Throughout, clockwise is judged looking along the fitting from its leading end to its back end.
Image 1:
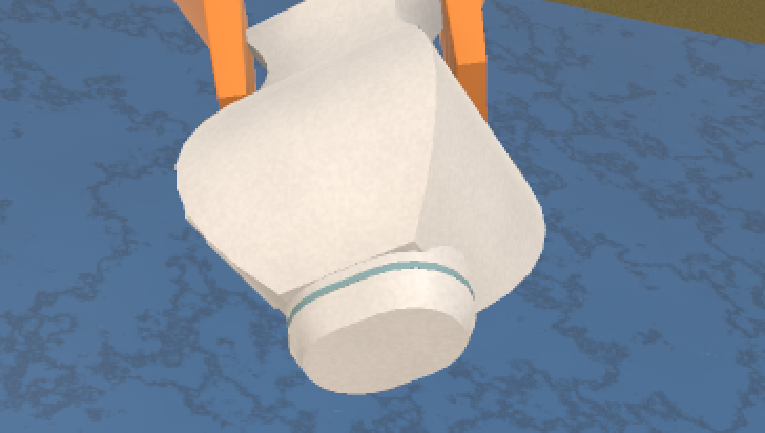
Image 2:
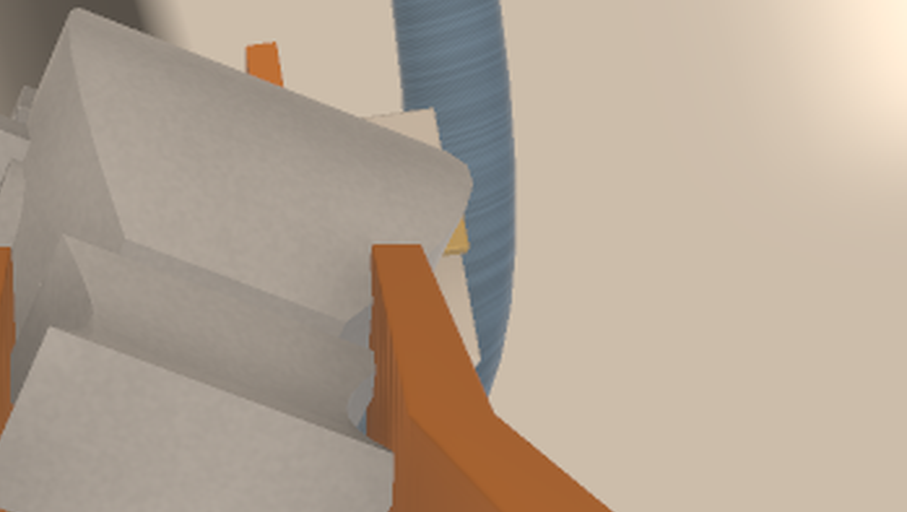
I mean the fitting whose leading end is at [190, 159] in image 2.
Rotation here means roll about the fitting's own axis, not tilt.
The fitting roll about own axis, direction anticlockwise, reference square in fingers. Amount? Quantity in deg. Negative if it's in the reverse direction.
23

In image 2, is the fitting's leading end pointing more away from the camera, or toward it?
away
